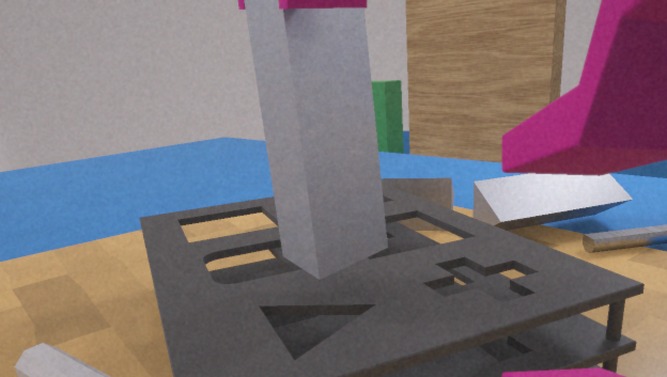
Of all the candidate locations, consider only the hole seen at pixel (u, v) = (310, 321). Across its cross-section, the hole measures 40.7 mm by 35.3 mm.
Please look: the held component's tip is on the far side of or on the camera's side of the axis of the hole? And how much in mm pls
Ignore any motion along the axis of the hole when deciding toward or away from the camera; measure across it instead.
24 mm to the far side
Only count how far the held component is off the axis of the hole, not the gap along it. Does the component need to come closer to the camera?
Yes.
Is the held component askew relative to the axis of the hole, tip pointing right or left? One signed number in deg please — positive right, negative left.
2
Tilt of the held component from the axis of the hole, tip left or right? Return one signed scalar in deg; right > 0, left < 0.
2
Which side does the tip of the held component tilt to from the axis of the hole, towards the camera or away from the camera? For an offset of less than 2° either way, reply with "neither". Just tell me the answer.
towards
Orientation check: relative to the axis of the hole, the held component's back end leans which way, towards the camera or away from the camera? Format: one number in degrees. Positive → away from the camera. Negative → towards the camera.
6
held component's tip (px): [330, 260]
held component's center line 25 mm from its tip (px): [321, 190]
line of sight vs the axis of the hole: 63°
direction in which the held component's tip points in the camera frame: [0.10, 0.96, 0.25]
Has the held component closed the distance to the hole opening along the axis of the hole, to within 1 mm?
no
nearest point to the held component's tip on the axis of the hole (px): [306, 289]
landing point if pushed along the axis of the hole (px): [332, 289]
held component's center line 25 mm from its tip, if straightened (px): [324, 191]
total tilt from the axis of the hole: 6°
